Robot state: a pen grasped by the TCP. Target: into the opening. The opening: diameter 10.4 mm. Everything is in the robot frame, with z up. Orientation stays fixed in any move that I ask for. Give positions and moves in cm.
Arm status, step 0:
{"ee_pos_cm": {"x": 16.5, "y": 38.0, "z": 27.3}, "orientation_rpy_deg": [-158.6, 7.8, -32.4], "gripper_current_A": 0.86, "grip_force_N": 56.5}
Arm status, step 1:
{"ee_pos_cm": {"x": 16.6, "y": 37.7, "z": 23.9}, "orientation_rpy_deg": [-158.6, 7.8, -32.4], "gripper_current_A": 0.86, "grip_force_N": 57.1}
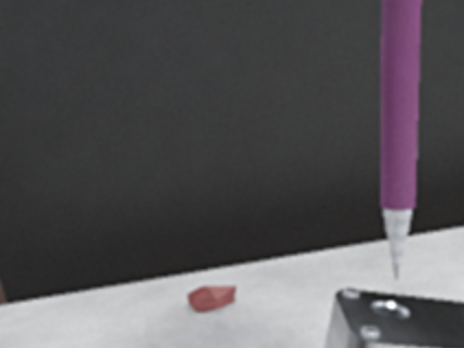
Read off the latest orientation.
[-158.6, 7.8, -32.4]
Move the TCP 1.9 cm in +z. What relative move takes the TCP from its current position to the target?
{"x": 0.0, "y": 0.0, "z": 1.9}
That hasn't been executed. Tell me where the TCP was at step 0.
{"x": 16.5, "y": 38.0, "z": 27.3}
